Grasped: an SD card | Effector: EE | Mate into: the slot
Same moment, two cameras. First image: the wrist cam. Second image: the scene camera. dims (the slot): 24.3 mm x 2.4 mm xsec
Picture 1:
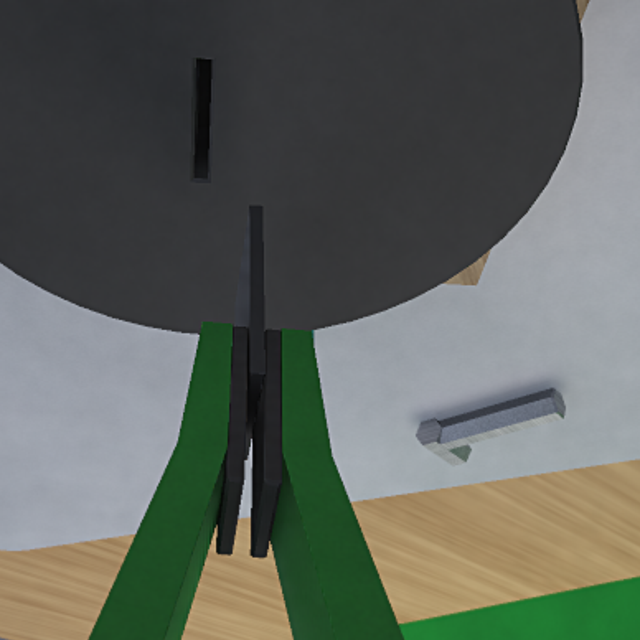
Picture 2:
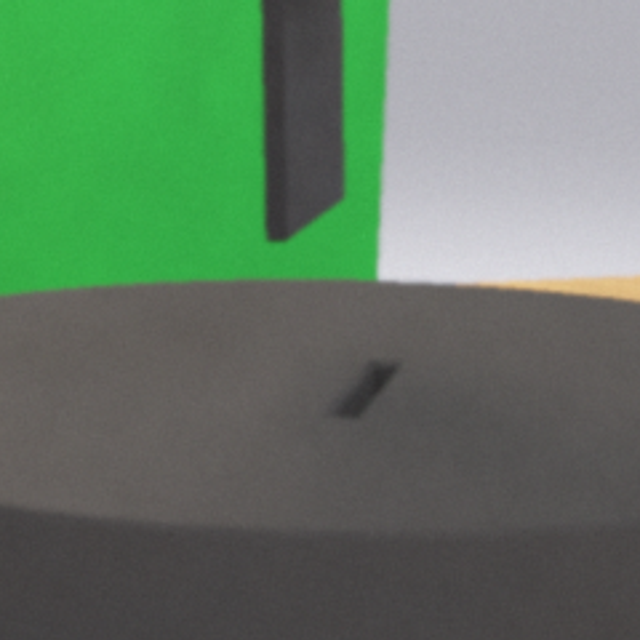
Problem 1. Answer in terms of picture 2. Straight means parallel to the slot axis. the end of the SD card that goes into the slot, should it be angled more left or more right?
left

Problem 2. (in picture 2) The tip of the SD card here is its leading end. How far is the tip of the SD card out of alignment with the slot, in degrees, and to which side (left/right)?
2 degrees, right

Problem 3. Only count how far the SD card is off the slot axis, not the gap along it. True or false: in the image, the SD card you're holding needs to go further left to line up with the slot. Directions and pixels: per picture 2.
False

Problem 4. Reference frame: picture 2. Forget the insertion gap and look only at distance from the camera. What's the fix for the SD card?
Move it toward the camera.

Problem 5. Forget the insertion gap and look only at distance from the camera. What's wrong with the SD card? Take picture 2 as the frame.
Too far from the camera.

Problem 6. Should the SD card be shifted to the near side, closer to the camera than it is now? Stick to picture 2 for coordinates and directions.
Yes
